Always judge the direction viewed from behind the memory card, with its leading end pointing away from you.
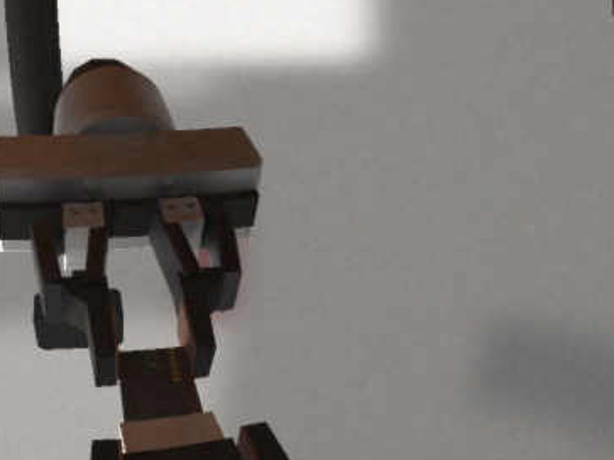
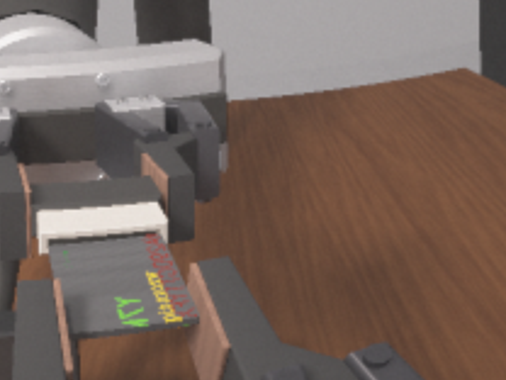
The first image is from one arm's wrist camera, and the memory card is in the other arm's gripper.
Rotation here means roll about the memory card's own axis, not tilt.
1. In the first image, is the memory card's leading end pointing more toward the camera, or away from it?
toward
